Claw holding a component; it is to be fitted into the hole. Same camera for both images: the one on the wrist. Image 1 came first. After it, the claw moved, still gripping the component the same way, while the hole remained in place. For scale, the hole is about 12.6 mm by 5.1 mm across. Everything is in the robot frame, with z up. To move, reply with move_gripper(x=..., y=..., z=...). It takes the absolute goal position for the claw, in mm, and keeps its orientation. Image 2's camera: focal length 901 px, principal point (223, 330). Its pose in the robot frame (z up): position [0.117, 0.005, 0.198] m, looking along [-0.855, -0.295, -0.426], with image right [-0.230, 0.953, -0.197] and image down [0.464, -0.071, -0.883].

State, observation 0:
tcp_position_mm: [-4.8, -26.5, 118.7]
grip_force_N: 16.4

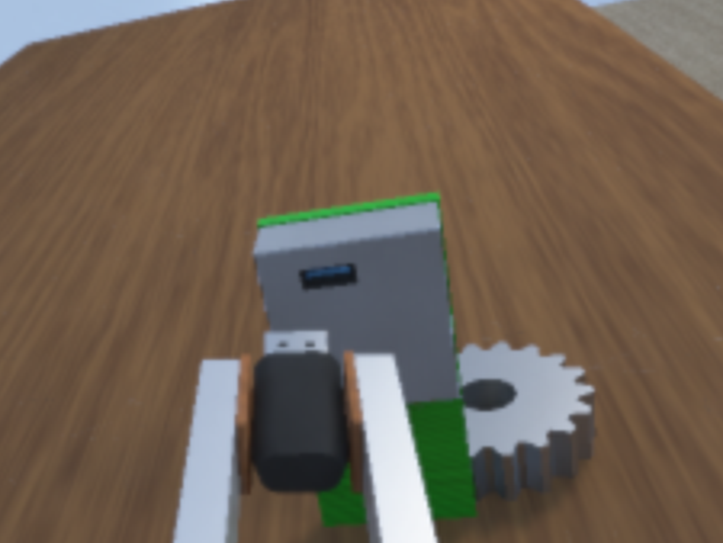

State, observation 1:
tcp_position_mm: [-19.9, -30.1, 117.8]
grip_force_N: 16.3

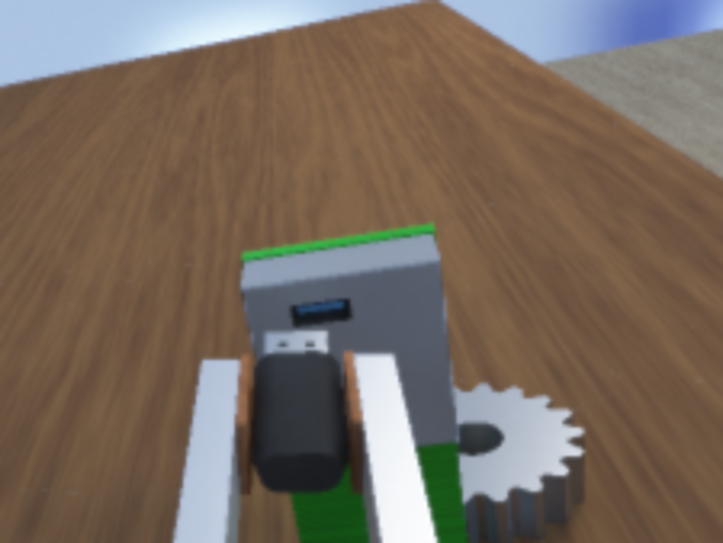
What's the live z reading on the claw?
117.8 mm
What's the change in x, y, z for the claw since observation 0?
[-15.1, -3.6, -0.9]
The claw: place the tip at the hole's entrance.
move_gripper(x=-31.5, y=-26.6, z=118.0)
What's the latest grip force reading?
16.3 N
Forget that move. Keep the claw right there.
move_gripper(x=-19.9, y=-30.1, z=117.8)
